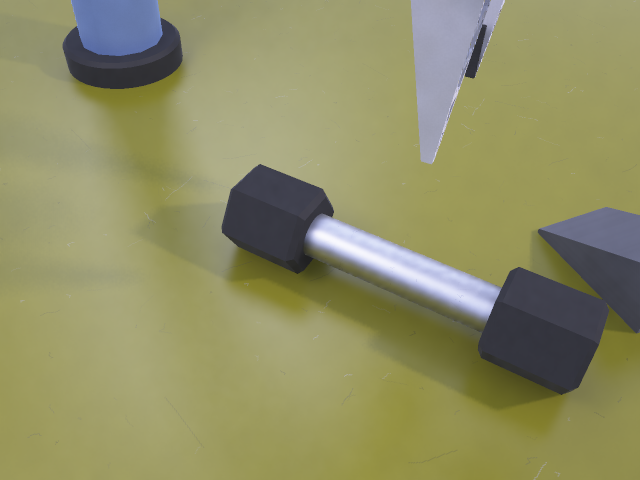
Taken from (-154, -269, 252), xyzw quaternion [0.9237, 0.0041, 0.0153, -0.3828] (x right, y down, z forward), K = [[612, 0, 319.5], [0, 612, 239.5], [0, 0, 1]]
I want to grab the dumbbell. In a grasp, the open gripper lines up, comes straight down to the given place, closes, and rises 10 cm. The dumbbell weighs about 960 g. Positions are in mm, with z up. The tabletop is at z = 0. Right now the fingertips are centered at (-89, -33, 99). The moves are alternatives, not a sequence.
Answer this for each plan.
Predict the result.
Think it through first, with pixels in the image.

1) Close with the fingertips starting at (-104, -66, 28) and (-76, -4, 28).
Open fingertips: (406, 272) and (442, 191)
Their height above the table: 28 mm
Way in: a finger hits the dumbbell at (410, 267).
Answer: A finger hits the dumbbell on the way in.

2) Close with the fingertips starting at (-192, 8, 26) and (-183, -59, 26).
Open fingertips: (239, 175) and (246, 260)
Their height above the table: 26 mm
Way in: clear.
The fingers overlap it by 17 mm from their tips.
They meet a corner or a slope.
That's too steep for friction to hold.
Answer: It slips out as the fingers close.

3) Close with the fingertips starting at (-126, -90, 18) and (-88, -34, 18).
Open fingertips: (361, 322) and (426, 240)
Their height above the table: 18 mm
Way in: clear.
The fingers overlap it by 16 mm from their tips.
Width at the pads: 24 mm
Once gripped, the pads press on it head-on.
Weight: about 960 g
Center of mass: (399, 270), 0 mm horizontally from the middle of where it's gripped
The pads can hold that.
Answer: It's held firmly, and lifts cleanly.
